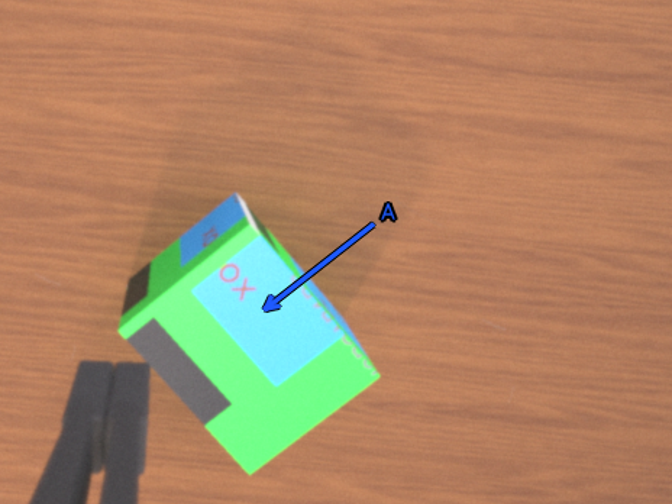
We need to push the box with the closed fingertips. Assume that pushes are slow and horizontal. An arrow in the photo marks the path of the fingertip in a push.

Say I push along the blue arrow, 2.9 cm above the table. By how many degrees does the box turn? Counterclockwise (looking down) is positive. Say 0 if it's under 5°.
0
